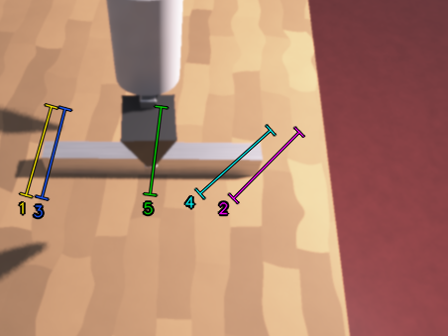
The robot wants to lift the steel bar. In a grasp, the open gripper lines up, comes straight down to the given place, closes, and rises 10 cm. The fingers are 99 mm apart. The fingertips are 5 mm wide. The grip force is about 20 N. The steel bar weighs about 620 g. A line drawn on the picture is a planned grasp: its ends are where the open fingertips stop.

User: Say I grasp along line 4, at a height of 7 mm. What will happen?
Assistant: It swings in the fingers, since they grip too far from its center of mass.
